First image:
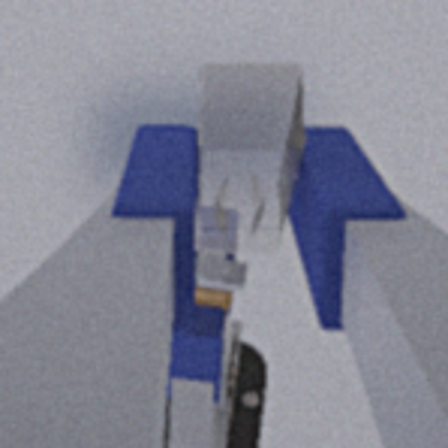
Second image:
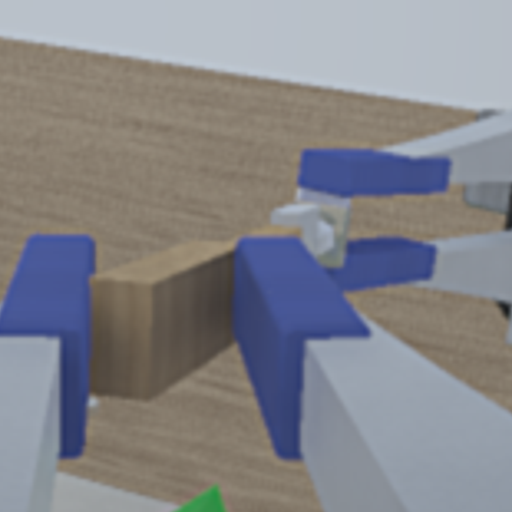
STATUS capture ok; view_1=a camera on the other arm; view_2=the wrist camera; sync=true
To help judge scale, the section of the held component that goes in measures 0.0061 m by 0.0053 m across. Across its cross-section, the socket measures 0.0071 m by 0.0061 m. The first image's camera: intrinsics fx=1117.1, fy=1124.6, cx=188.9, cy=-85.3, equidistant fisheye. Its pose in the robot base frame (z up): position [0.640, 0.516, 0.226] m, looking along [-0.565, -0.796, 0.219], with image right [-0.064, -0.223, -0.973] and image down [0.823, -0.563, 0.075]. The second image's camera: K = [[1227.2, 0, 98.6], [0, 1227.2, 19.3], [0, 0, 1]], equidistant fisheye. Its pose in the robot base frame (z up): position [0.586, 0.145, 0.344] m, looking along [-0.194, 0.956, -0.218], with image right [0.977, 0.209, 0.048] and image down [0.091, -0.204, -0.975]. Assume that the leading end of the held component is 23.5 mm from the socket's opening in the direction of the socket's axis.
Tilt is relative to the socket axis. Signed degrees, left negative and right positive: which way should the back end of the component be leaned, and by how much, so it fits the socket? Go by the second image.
+12°
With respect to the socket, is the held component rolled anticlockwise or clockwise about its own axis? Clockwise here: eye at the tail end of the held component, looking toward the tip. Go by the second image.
anticlockwise
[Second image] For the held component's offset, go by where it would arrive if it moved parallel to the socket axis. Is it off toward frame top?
Yes
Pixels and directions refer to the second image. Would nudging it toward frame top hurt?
Yes
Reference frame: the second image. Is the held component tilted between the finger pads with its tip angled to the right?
yes
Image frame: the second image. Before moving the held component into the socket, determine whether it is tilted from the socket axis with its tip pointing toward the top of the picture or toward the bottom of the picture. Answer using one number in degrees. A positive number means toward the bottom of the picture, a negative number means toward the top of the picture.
2
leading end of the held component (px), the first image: (211, 264)
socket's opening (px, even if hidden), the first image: (238, 219)
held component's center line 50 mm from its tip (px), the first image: (206, 284)
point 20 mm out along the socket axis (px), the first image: (233, 258)
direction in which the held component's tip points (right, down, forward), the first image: [0.00, -0.38, -0.92]
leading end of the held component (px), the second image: (319, 236)
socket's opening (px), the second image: (318, 234)
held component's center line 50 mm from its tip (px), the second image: (237, 279)
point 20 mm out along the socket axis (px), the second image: (316, 252)
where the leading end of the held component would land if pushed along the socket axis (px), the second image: (321, 217)
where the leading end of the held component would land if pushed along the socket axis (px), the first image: (214, 218)
